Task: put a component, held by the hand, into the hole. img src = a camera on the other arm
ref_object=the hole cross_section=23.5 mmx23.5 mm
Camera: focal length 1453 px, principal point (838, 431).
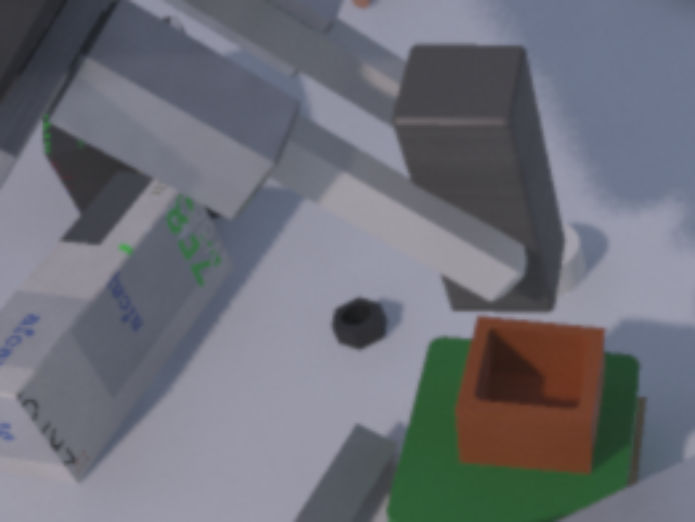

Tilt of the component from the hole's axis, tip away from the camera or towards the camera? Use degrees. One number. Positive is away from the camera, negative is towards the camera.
+4

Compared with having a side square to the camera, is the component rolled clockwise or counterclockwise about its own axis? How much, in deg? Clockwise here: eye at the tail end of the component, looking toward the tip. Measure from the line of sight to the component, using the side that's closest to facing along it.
clockwise, 18°

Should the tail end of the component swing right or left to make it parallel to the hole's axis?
right

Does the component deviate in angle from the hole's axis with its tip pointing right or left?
right

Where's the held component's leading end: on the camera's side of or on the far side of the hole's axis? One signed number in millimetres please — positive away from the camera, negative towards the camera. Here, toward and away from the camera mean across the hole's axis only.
+1

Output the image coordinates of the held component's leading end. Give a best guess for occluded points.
(509, 275)

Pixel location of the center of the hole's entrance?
(533, 367)

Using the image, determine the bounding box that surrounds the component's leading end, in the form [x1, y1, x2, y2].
[454, 240, 562, 312]

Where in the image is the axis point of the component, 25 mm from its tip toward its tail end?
(488, 192)

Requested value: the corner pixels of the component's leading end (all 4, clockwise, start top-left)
(469, 240), (562, 241), (551, 312), (454, 311)

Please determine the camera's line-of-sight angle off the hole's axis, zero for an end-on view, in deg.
43°

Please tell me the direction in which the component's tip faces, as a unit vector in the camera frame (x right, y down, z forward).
[-0.01, 0.58, 0.81]

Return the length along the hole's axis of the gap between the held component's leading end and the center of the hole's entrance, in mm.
28 mm

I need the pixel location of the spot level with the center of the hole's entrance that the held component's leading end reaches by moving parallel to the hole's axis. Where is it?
(512, 363)

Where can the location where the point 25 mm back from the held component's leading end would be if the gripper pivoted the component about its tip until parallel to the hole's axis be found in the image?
(506, 185)
